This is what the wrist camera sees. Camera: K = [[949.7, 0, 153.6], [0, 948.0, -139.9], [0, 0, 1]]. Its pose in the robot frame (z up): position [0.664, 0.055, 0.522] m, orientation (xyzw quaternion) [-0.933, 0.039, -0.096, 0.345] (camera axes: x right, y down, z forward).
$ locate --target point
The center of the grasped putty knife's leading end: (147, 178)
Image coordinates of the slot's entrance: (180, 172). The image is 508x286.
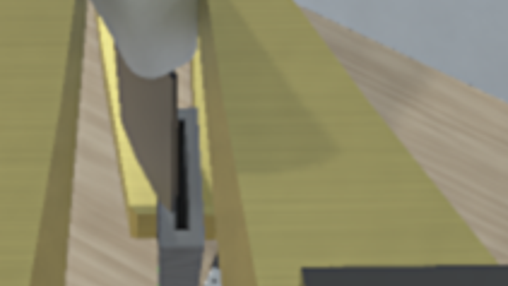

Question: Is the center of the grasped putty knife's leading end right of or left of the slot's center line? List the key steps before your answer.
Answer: Tip at (147, 178), slot at (180, 172)
Gap along the axis ≈ 0.6 mm
Pushed straight in, it lands at (147, 179)
Its miss has a component of 32.1 px left
Scale that way ≈ 4.37 px/mm
Offset = 32.1 / 4.37 = 7.3 mm
Final answer: Left
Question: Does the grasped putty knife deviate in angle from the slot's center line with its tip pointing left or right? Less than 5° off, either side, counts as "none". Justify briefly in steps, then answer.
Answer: Tip at (147, 178)
50 mm back along its center line: (143, 75)
If it were straight, that would be at (148, 75)
The difference has a component of 4.8 px left
At about 5.32 px/mm, that's 4.8 / 5.32 = 0.9 mm
Its tail end leans asin(0.9 / 50) = 1° that way, so its tip points right
Final answer: none
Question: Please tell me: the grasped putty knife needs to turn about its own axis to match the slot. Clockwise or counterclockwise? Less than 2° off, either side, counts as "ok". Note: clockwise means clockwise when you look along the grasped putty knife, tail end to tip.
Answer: Clockwise
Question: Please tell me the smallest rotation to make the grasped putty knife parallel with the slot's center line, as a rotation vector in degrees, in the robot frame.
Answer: [0, 1, 0]
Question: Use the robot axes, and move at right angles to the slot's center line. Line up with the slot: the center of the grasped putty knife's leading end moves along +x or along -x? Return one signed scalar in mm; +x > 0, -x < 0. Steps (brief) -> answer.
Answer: Move right ≈ 7.4 mm, along [0.97, -0.18, 0.14]
Move farther from the camera ≈ 1.9 mm, along [0.18, 0.98, 0.03]
x: 7.4 × 0.97 + 1.9 × 0.18 = 7.5 mm
Final answer: 7.5
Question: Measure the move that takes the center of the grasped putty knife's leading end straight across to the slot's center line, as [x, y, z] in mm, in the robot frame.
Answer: [7.5, 0.5, 1.1]
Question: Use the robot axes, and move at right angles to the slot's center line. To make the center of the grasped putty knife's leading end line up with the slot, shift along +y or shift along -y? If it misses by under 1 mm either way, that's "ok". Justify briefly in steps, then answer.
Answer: Move right ≈ 7.4 mm, along [0.97, -0.18, 0.14]
Move farther from the camera ≈ 1.9 mm, along [0.18, 0.98, 0.03]
y: 7.4 × -0.18 + 1.9 × 0.98 = 0.5 mm
Final answer: ok
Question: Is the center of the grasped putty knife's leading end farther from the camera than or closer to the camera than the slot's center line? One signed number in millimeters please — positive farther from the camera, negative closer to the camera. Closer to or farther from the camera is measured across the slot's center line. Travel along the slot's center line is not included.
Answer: -1.9
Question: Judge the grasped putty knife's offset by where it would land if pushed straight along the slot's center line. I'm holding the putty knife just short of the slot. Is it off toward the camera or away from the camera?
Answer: It's off toward the camera.
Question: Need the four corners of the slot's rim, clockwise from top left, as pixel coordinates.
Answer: (171, 119), (185, 119), (189, 230), (174, 230)
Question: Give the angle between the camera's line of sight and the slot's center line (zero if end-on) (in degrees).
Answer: 22
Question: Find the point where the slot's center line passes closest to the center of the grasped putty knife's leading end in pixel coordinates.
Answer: (180, 171)
